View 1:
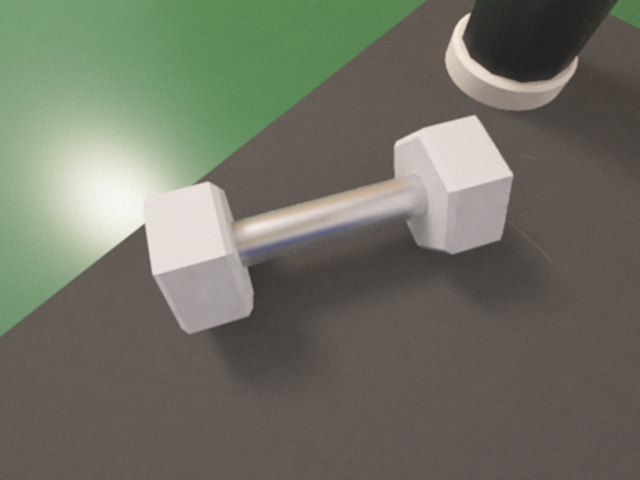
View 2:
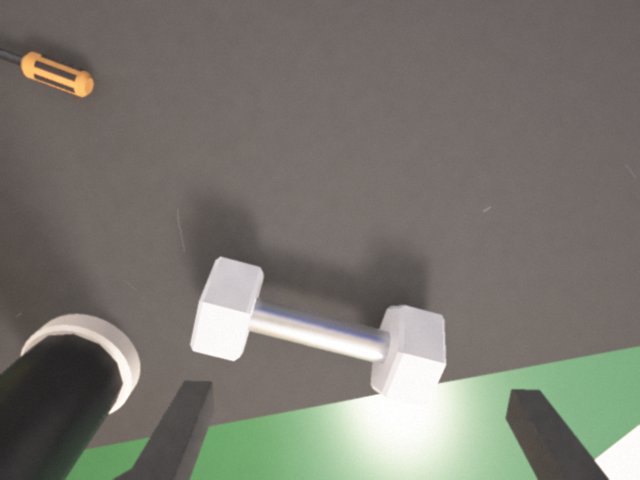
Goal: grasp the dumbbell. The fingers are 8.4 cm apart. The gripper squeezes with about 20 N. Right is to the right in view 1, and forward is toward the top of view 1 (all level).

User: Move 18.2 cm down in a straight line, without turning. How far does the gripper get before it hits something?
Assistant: All the way
